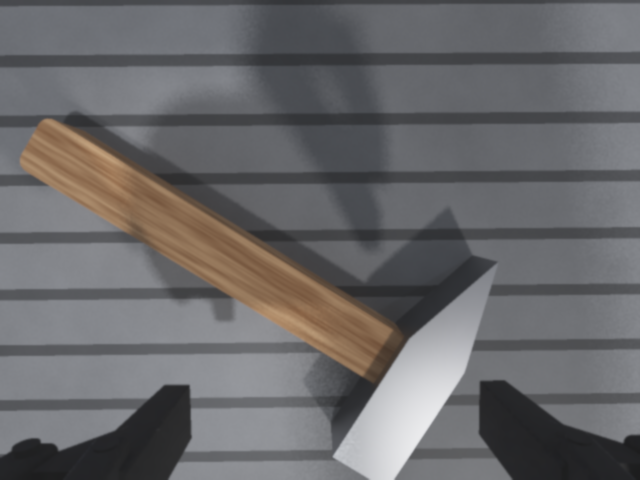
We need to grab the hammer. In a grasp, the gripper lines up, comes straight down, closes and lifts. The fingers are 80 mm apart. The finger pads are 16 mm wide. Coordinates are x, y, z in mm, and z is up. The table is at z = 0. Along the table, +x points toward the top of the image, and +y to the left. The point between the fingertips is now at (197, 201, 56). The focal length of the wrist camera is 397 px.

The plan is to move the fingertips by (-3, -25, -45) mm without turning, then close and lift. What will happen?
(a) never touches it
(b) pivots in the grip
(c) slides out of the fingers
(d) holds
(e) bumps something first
d

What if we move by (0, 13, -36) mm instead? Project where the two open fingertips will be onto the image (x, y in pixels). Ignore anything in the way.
(186, 363) and (404, 360)

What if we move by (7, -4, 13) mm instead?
(188, 413) and (518, 408)

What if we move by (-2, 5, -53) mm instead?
(219, 352) and (414, 349)

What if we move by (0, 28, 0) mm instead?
(88, 412) and (377, 408)

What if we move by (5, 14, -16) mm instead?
(162, 371) and (414, 367)
